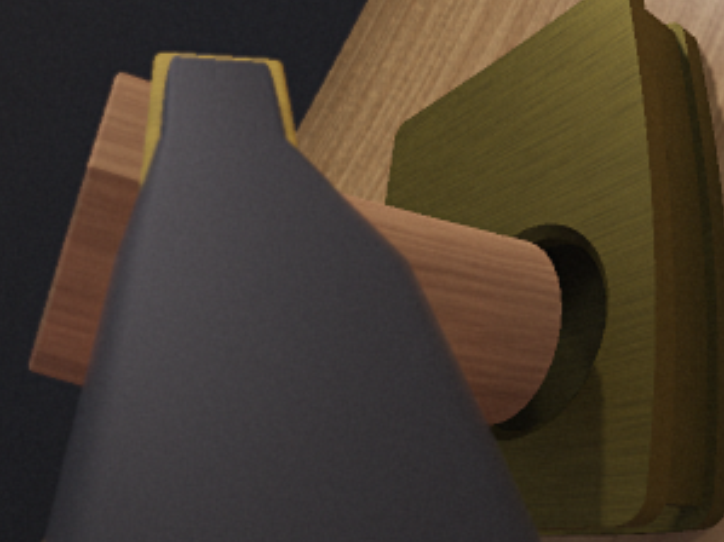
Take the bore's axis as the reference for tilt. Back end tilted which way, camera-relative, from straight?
Away from the camera.
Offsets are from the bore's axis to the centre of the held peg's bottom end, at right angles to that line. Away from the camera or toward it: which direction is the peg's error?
Toward the camera.
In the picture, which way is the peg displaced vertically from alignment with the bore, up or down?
Down
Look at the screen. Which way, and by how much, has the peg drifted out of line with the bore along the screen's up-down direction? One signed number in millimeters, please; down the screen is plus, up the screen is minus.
+1 mm
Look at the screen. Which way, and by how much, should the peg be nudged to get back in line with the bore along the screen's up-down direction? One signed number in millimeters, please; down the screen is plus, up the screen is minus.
-1 mm
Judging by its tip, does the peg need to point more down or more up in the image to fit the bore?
down
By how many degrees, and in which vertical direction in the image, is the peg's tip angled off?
8° up
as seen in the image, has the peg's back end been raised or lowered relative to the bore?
it's been lowered.
